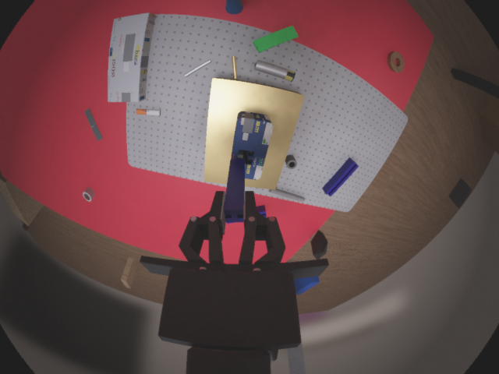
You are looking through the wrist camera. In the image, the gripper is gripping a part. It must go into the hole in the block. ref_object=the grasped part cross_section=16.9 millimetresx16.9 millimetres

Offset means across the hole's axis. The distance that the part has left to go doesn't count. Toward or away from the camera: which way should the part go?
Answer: Toward the camera
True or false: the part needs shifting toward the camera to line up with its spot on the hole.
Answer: True
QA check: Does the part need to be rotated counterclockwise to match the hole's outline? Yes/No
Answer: No
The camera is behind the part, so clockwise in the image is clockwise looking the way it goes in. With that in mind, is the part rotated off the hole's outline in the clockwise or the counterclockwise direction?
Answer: It's rotated off in the counterclockwise direction.
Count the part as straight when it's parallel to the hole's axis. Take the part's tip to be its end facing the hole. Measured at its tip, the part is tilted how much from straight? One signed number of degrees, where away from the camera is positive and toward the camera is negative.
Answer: -3°
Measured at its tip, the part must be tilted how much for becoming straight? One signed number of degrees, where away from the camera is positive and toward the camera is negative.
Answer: +3°
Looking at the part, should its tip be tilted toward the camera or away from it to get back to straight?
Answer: away
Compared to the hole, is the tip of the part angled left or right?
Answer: Right.
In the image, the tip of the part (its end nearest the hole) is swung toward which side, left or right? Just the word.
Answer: right
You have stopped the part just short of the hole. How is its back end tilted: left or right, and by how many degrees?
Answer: Left, 2°
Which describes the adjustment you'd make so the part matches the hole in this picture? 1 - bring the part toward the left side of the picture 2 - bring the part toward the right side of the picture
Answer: 2
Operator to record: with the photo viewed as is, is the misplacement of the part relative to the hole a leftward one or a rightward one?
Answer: Leftward
